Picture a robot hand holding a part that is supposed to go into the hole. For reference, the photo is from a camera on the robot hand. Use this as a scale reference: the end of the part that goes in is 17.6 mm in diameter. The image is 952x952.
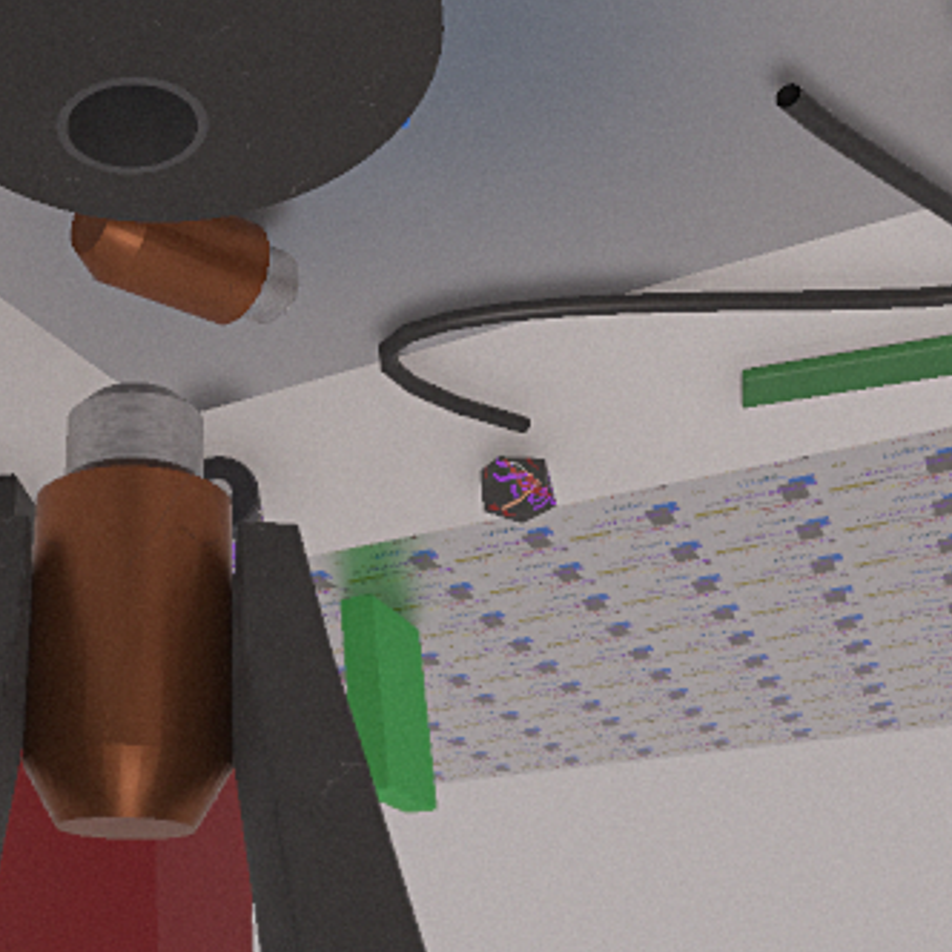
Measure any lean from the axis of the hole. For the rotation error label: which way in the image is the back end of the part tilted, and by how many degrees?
Left, 2°
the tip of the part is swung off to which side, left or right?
right
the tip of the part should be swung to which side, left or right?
left
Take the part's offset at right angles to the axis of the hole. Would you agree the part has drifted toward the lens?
No
